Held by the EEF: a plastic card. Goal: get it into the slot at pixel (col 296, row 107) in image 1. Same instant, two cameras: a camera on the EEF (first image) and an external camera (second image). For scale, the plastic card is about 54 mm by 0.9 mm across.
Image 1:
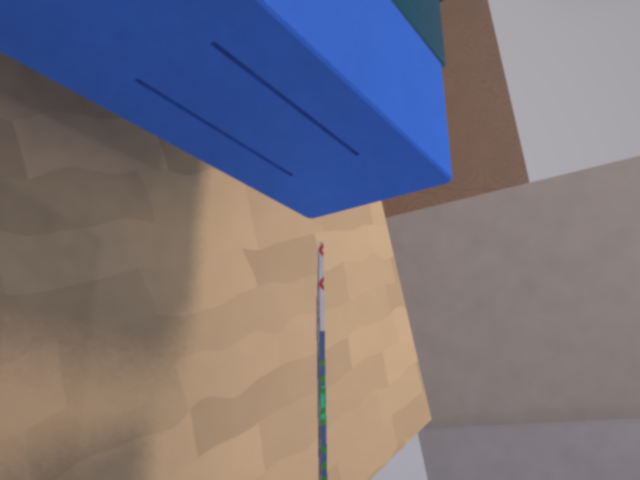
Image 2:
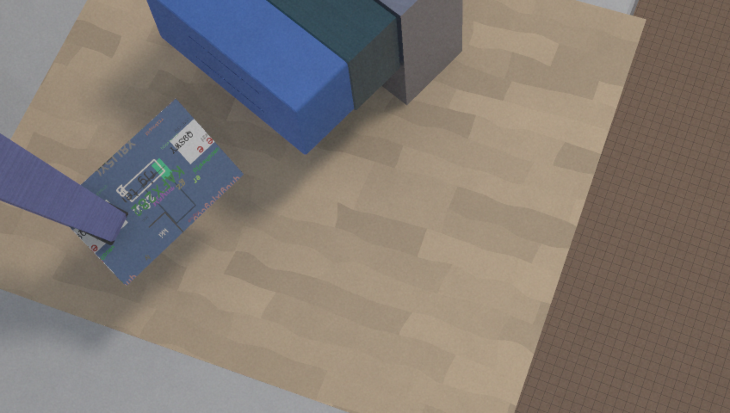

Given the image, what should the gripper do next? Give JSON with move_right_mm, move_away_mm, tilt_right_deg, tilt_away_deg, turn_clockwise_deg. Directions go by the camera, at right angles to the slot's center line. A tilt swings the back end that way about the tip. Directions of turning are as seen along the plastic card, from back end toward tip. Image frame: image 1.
{"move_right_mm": -5.0, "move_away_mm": -23.0, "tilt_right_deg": 0, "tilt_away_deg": 0, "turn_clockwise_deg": -34}
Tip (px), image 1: [319, 280]
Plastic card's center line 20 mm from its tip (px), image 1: [320, 364]
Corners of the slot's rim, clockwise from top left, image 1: [212, 46], [217, 44], [358, 152], [353, 154]
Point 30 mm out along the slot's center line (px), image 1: [296, 233]
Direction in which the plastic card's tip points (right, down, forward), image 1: [-0.02, -0.94, 0.35]
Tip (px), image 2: [210, 136]
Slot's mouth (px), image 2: [223, 64]
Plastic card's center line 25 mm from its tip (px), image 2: [176, 168]
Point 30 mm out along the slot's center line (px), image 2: [183, 101]
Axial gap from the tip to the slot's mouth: 33.2 mm
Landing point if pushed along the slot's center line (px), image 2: [254, 95]
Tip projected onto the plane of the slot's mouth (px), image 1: [317, 156]
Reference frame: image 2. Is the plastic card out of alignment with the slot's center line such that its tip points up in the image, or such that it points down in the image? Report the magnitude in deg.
0.1° down
